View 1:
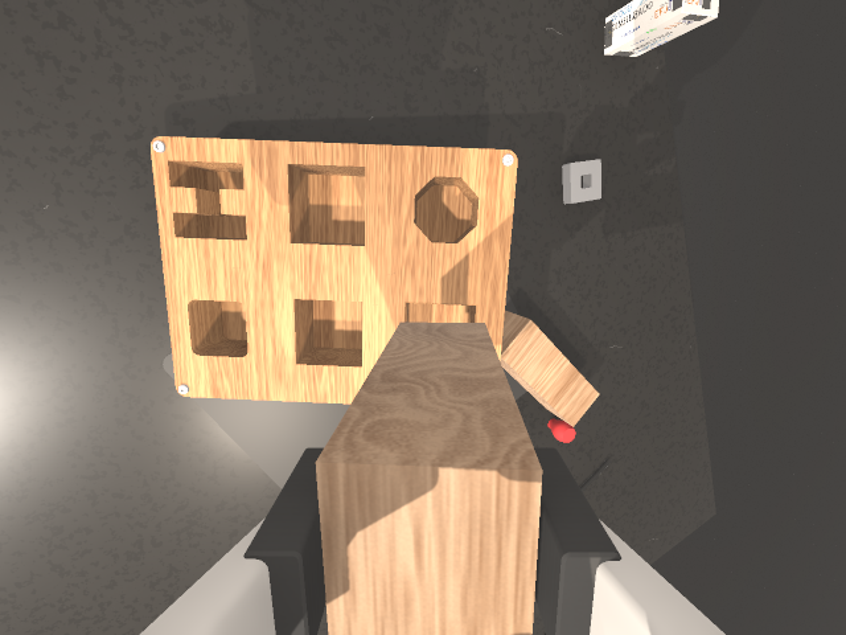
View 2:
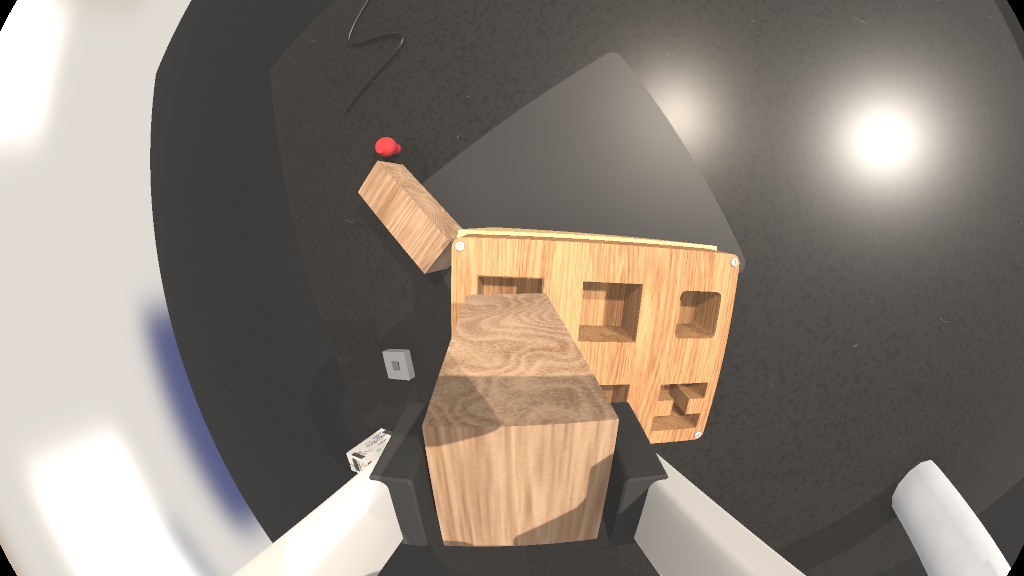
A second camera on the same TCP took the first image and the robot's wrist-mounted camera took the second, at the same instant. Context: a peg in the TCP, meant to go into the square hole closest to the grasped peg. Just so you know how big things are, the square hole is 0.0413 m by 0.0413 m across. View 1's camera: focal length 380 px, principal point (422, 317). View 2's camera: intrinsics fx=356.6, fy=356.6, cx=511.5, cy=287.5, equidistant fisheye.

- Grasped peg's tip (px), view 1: (442, 362)
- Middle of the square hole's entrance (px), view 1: (439, 338)
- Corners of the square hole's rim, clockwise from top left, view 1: (406, 303), (476, 306), (471, 372), (404, 369)
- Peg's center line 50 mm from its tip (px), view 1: (438, 407)
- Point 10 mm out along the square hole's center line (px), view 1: (440, 342)
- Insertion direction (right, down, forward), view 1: [0.02, -0.21, 0.98]
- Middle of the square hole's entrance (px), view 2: (508, 309)
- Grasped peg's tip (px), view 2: (506, 331)
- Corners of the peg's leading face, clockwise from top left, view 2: (466, 294), (545, 293), (544, 365), (470, 367)
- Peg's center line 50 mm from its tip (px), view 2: (510, 373)
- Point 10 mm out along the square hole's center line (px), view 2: (508, 313)
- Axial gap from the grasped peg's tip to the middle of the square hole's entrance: 44.8 mm
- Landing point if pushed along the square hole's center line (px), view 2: (508, 309)
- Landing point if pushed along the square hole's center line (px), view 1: (439, 338)

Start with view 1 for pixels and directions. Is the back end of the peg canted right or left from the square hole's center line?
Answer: Left

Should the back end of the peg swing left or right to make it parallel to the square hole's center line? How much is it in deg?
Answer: Right, 3.3°

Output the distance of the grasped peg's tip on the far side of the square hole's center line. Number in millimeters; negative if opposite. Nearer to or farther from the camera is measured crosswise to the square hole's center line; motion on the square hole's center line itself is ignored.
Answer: 0.1

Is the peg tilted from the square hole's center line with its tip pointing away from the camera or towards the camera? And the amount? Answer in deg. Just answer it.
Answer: Away, 0.7°
